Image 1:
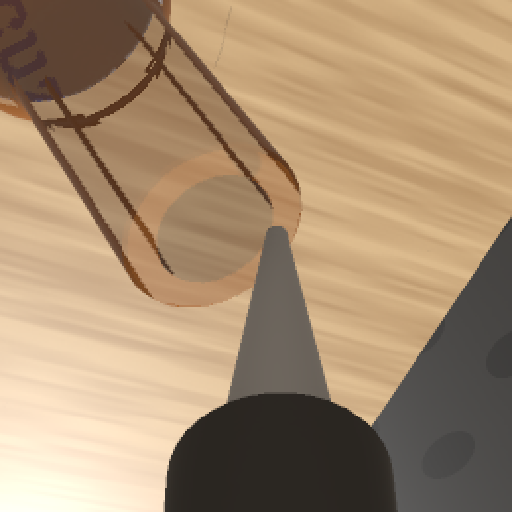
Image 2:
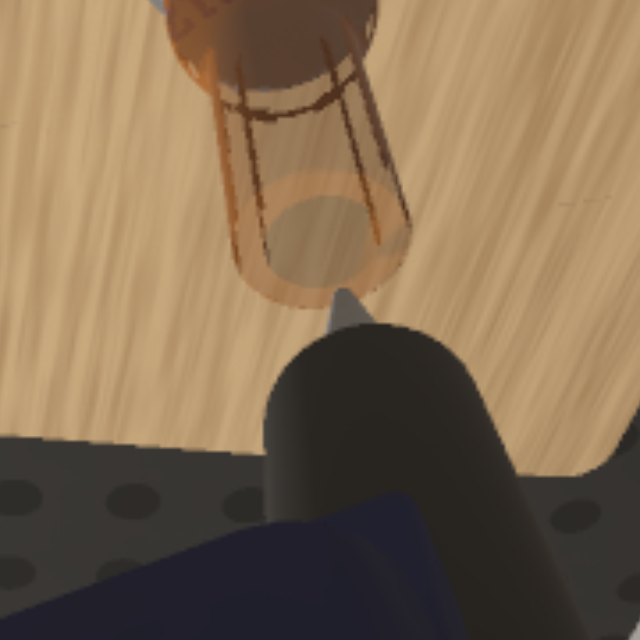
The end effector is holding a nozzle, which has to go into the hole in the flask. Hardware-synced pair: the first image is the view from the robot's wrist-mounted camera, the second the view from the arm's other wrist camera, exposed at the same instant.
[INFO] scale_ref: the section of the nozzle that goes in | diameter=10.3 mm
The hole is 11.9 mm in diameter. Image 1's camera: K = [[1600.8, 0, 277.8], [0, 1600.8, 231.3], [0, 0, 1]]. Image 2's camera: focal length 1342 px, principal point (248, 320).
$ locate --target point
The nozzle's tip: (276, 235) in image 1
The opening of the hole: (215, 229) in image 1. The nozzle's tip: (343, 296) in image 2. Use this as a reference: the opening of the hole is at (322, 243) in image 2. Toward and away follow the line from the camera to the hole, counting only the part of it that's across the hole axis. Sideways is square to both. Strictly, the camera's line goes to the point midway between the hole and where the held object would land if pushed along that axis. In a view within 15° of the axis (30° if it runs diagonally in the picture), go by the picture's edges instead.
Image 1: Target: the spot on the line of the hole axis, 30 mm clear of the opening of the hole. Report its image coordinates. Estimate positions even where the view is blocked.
(359, 428)
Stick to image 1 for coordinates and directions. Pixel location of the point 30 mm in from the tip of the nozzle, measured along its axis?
(279, 441)
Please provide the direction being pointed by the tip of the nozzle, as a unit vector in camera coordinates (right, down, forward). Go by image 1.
[-0.01, -0.53, 0.85]
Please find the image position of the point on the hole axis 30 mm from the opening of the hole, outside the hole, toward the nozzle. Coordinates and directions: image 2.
(370, 462)
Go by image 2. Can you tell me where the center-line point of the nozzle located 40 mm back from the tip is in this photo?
(379, 455)
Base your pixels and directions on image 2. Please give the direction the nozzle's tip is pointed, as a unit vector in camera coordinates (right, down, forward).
[0.00, -0.31, 0.95]
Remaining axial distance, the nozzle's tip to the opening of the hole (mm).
3.3 mm
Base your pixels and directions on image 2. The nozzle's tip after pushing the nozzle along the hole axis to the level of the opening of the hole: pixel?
(338, 275)
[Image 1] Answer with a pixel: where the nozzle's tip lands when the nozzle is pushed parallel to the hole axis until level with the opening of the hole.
(262, 216)
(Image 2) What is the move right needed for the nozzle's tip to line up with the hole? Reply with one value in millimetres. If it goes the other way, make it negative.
-0.9
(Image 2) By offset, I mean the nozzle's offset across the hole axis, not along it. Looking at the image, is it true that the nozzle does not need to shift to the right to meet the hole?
Yes
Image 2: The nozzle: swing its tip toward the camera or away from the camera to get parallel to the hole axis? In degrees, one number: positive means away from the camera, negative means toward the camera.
-24.2
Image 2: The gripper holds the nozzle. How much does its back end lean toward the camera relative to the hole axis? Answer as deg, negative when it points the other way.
+24.2
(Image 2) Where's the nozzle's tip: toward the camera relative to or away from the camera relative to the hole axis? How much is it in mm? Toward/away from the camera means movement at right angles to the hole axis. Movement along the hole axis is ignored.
away, 4.7 mm
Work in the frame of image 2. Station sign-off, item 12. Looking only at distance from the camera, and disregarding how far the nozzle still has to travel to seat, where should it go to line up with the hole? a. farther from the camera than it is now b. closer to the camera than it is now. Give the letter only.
b
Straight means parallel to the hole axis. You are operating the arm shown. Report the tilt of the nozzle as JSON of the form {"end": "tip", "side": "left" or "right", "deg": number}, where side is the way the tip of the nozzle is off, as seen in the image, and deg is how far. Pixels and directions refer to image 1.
{"end": "tip", "side": "right", "deg": 18.9}
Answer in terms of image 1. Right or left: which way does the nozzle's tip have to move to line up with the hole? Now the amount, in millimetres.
left, 4.3 mm
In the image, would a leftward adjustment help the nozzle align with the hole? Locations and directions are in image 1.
Yes
